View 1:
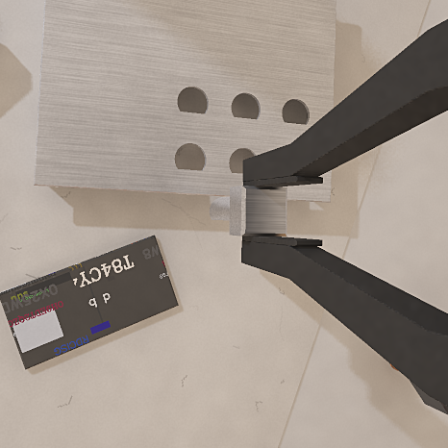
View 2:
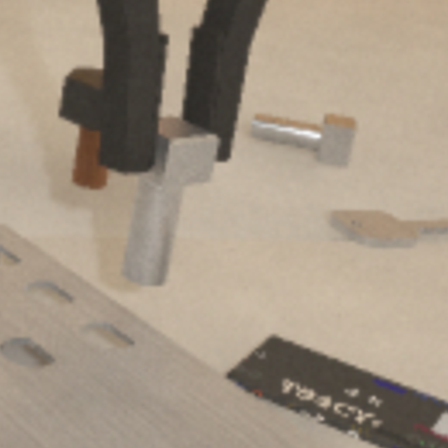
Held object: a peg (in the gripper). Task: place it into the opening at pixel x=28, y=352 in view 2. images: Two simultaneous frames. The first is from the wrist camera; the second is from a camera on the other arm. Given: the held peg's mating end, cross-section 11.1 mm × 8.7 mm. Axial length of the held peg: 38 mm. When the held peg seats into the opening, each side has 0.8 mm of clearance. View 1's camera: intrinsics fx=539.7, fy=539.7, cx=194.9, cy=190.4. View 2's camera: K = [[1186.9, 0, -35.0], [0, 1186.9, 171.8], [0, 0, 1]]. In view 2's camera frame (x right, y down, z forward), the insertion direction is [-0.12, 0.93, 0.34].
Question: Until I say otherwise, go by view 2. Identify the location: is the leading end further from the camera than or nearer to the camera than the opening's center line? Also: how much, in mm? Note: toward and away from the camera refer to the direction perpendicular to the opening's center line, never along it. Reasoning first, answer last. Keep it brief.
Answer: View 2: leading end at (144, 275), opening at (28, 352)
View 1: leading end at (223, 211), opening at (193, 102)
Let g be the gap along the axis, d the offset away from view 2's camera, and s the offset to the right in view 2
s ≈ 22.7 mm
In view 2 it looks 22.2 mm out along the axis: 0.88 g + 0.47 d - 0.02 s = 22.2
In view 1 it looks 40.0 mm across the axis (down is positive): 0.98 d + 0.18 s = 40.0
Solving: g = 6.2 mm, d = 36.6 mm
Answer: 36.6 mm further
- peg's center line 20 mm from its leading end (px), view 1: (243, 211)
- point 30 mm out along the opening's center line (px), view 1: (220, 84)
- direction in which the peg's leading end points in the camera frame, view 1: [-0.30, 0.04, 0.95]
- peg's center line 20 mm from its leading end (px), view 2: (158, 198)
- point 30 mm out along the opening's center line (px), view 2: (48, 223)
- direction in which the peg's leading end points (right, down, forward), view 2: [-0.12, 0.93, 0.34]
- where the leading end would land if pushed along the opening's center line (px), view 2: (139, 299)
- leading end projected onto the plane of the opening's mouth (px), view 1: (217, 211)

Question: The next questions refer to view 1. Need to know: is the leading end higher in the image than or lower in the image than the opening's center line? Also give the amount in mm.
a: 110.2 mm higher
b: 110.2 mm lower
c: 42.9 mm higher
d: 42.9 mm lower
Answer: d

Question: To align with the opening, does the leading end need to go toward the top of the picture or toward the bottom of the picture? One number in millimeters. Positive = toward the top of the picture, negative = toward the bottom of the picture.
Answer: +42.9
